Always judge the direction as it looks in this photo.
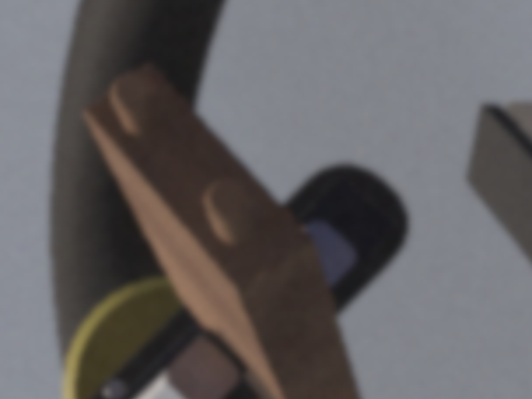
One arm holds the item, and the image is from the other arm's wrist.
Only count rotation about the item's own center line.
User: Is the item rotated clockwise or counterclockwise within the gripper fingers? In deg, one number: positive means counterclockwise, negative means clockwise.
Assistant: -10
